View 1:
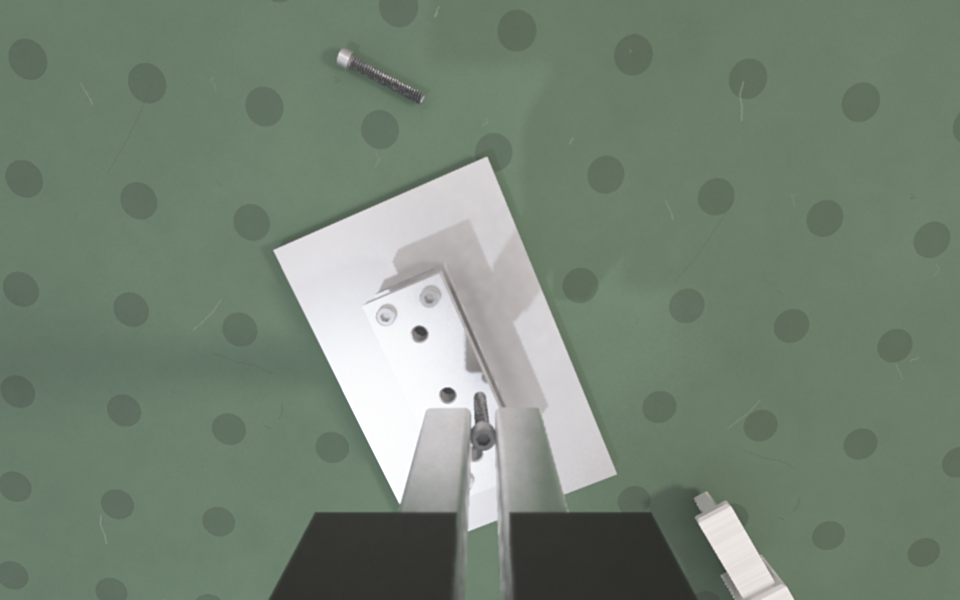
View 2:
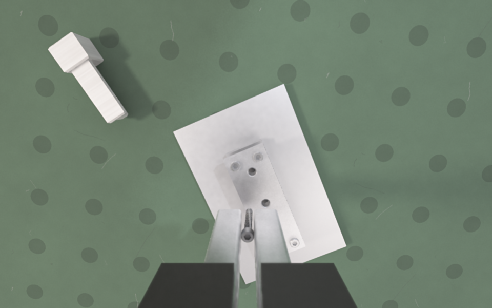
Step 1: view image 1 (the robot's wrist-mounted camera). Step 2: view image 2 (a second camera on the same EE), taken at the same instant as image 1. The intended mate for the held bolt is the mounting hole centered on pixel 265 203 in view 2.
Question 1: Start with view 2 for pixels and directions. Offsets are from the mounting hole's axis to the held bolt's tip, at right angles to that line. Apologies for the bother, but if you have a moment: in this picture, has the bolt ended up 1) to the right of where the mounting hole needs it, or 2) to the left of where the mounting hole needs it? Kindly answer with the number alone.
2

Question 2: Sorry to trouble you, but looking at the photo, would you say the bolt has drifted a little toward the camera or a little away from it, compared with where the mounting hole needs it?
away

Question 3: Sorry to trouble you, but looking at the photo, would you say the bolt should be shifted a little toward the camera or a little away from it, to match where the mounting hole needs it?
toward

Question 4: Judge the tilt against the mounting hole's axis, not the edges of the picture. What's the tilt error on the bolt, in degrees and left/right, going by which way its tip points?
2.2° right
